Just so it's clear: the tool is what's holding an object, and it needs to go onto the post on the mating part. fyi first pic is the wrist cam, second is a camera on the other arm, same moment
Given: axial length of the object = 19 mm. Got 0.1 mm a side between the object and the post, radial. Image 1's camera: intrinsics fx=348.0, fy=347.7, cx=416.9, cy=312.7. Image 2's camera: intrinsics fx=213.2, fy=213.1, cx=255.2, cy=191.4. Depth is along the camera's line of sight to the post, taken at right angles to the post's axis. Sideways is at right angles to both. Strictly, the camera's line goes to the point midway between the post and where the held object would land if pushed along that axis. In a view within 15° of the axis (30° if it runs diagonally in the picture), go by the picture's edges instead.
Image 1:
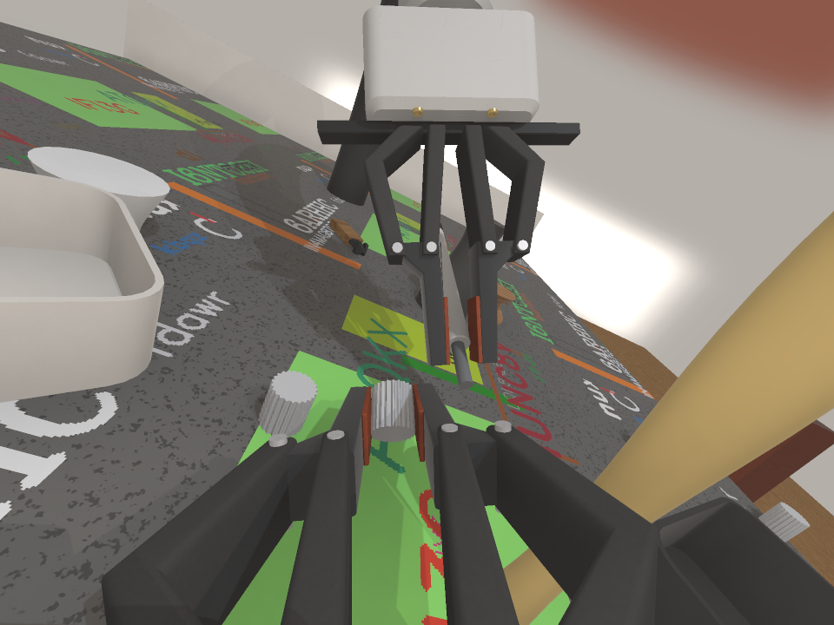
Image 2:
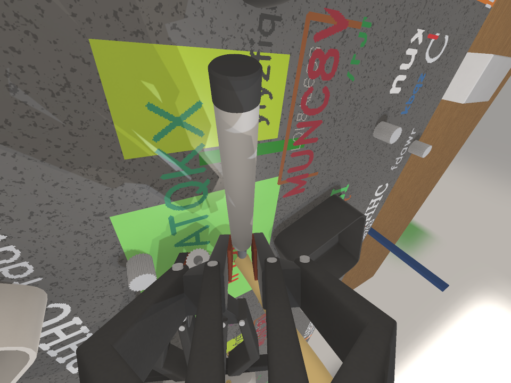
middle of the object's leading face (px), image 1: (392, 389)
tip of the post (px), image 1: (466, 385)
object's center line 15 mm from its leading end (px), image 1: (392, 423)
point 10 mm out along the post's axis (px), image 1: (470, 405)
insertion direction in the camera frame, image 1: [-0.08, -0.70, 0.71]
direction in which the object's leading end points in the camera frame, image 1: [-0.05, -0.77, 0.64]
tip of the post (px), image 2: (242, 254)
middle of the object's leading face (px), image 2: (198, 260)
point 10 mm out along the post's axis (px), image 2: (242, 259)
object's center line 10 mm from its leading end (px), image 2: (200, 263)
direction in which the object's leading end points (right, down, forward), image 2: [0.08, -0.51, -0.86]
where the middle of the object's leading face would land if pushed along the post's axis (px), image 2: (197, 259)
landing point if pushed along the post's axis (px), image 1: (392, 386)
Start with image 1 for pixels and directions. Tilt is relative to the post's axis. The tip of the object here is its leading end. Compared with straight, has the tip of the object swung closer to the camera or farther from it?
closer
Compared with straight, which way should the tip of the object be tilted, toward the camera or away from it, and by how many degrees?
Away from the camera, 5°
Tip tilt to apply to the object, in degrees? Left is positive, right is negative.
+2°
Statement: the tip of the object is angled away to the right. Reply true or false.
true
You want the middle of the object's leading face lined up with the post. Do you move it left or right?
right
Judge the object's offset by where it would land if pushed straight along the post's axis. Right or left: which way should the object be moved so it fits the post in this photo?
right
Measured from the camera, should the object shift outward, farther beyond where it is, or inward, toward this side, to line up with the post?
Outward
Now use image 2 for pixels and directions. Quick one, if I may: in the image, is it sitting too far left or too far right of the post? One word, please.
left
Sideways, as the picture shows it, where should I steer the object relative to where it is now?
Further right
